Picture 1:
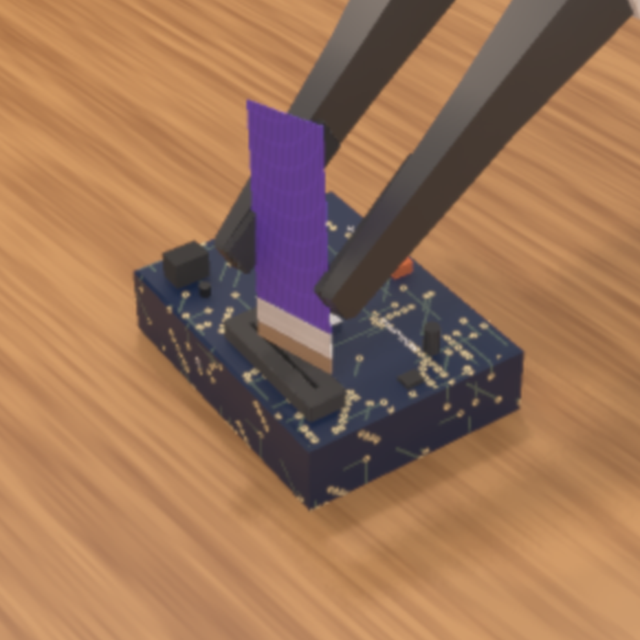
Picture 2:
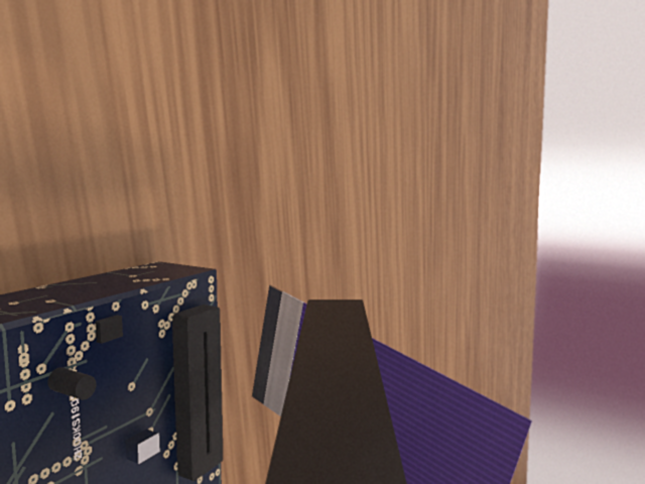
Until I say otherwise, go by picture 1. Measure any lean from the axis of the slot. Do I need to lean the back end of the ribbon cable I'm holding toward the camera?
Yes.
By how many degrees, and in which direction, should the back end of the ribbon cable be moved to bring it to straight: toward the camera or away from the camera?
15.8°, toward the camera
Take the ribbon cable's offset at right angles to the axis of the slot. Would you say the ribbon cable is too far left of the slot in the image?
No
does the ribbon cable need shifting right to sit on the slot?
no
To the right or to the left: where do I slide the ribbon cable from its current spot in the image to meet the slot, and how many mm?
To the left, 2.7 mm
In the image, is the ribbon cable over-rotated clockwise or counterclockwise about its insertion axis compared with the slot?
counterclockwise
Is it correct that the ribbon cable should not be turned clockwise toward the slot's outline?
No
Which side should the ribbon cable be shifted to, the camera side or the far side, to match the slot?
The far side, 13.8 mm.
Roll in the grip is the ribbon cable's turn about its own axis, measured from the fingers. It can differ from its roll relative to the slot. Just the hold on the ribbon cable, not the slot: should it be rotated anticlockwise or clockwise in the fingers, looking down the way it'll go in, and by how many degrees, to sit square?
Anticlockwise, 10.0°
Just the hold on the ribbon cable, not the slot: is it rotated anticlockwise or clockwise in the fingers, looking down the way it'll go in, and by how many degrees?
Clockwise, 10.0°
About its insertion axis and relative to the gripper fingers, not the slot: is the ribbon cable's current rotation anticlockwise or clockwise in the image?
clockwise
